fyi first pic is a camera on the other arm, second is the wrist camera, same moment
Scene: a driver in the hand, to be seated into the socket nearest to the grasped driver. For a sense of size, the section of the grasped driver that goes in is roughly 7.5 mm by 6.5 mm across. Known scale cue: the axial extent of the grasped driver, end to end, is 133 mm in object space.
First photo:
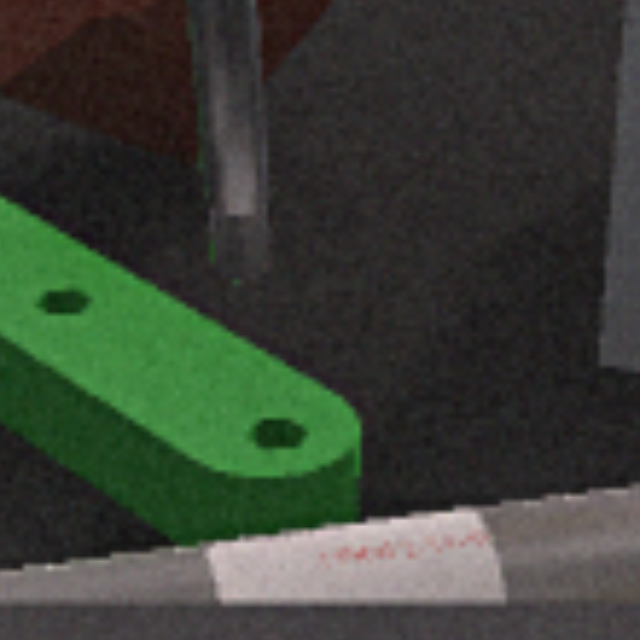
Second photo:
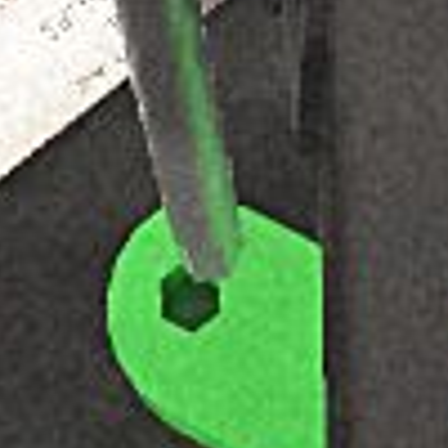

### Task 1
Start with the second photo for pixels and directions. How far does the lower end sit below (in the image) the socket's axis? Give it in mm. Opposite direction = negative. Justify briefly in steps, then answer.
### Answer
Lower end at (210, 249), socket at (189, 296)
Gap along the axis ≈ 22.5 mm
Pushed straight in, it lands at (224, 291)
Its miss has a component of 3.6 px toward the top of the picture
Scale that way ≈ 9.63 px/mm
Offset = 3.6 / 9.63 = 0.4 mm
Final answer: -0.4
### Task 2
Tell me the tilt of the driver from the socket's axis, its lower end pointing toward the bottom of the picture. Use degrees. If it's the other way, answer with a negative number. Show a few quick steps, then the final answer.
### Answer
Lower end at (210, 249)
50 mm back along its center line: (165, 45)
If it were straight, that would be at (170, 125)
The difference has a component of 81.6 px toward the top of the picture
At about 11.87 px/mm, that's 81.6 / 11.87 = 6.9 mm
Its top leans asin(6.9 / 50) = 8° that way, so its lower end points toward the bottom of the picture
Final answer: 8
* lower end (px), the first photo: (242, 267)
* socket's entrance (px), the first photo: (277, 433)
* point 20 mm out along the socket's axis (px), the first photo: (275, 290)
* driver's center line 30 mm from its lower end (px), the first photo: (225, 46)
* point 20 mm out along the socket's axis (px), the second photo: (175, 259)
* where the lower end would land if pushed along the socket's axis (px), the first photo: (245, 428)
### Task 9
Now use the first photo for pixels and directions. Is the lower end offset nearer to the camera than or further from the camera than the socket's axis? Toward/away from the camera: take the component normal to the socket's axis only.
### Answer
further
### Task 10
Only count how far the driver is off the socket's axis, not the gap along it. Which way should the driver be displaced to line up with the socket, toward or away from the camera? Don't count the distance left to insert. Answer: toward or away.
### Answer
toward
